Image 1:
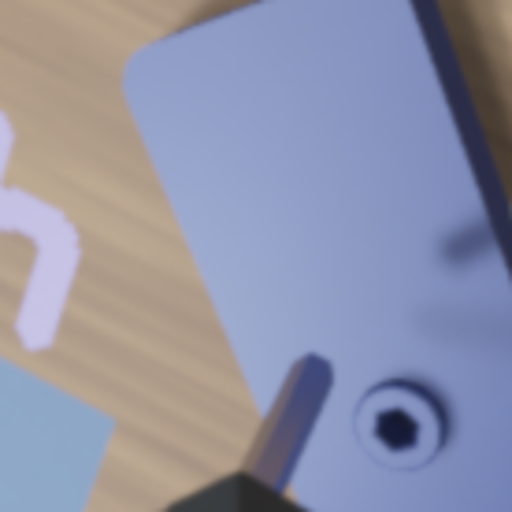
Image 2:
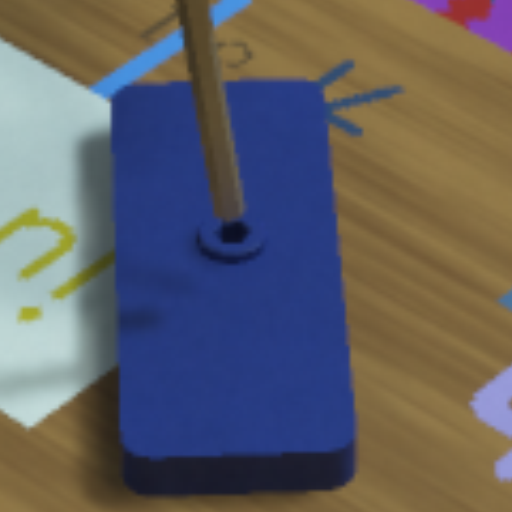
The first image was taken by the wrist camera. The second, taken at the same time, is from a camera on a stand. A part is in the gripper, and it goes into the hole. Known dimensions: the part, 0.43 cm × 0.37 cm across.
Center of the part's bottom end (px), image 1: [314, 371]
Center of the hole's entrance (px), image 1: [396, 429]
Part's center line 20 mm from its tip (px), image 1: [266, 472]
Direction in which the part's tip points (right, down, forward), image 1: [0.14, -0.49, 0.86]
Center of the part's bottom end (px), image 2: [230, 214]
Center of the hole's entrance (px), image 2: [231, 231]
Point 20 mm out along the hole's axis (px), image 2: [229, 117]
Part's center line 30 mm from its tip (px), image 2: [196, 25]
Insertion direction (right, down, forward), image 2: [-0.02, 0.70, 0.71]
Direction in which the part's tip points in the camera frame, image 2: [0.12, 0.75, 0.65]
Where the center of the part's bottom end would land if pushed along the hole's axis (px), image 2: [231, 286]
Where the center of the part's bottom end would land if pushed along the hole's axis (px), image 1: [359, 323]

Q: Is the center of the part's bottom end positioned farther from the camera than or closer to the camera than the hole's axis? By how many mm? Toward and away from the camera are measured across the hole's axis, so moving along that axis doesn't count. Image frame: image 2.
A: Closer, 12 mm

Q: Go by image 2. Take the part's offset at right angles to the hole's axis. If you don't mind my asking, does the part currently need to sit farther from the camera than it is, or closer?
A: farther

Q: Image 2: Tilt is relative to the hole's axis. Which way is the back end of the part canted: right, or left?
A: It's canted left.

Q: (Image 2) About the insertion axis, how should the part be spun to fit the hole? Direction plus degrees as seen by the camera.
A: CW 12°

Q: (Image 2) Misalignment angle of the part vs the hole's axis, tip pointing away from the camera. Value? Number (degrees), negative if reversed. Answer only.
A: -5

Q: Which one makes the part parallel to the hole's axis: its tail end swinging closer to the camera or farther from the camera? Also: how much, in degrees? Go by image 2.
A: Closer, 5°

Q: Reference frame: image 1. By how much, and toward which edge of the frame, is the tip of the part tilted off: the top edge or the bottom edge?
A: 2° toward the top edge

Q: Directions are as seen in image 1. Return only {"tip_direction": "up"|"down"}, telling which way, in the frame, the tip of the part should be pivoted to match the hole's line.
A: {"tip_direction": "down"}
